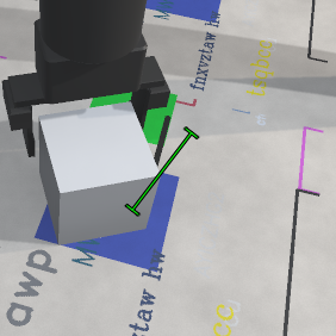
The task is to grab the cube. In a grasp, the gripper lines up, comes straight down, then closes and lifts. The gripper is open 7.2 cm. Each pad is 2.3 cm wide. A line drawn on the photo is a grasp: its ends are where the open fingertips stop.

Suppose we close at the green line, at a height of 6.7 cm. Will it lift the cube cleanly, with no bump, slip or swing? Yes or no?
No
